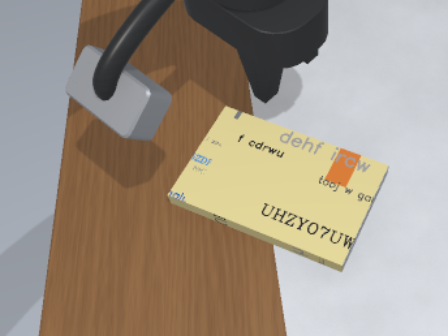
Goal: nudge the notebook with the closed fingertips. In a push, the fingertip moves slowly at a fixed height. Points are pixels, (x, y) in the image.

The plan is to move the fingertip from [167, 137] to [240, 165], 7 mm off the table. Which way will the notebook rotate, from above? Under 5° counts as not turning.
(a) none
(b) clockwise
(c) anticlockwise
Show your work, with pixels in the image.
In the image, it goes mostly right.
The center of mass is at [280, 184].
The push's line passes through the center of mass.
Pushing right, through the center of mass, slides it with almost no turn.
Answer: a
